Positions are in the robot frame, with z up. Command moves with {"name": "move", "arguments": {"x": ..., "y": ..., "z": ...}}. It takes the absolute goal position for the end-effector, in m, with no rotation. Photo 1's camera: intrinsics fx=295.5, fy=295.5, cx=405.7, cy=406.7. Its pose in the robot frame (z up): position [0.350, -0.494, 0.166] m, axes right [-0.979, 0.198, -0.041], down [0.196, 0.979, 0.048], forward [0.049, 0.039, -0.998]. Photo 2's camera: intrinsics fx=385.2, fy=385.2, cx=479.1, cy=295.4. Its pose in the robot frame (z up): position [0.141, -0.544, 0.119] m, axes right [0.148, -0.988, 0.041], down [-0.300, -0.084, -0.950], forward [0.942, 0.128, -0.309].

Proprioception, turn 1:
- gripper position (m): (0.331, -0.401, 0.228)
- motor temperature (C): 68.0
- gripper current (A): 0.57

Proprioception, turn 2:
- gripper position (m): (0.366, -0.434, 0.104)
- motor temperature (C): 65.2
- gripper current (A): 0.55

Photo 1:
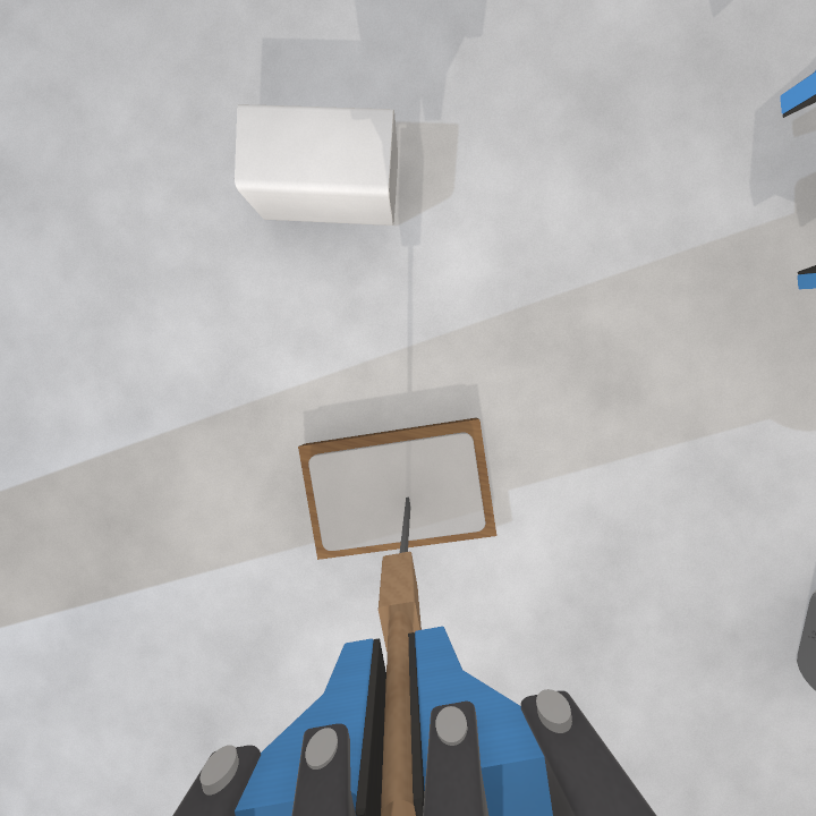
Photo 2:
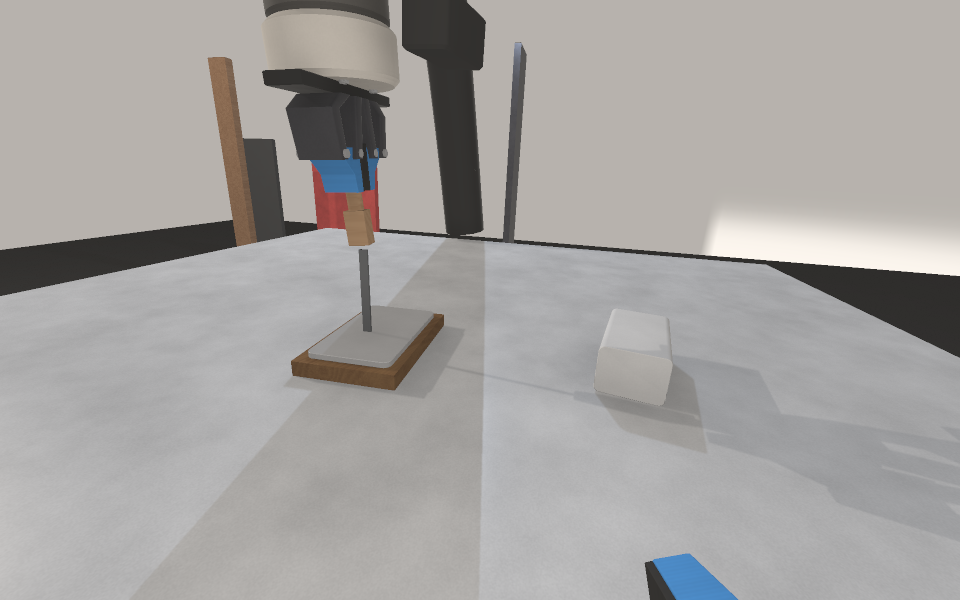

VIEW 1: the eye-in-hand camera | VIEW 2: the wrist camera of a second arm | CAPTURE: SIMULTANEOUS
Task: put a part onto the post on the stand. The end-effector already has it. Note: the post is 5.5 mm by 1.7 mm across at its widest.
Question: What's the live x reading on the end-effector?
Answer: 0.366 m
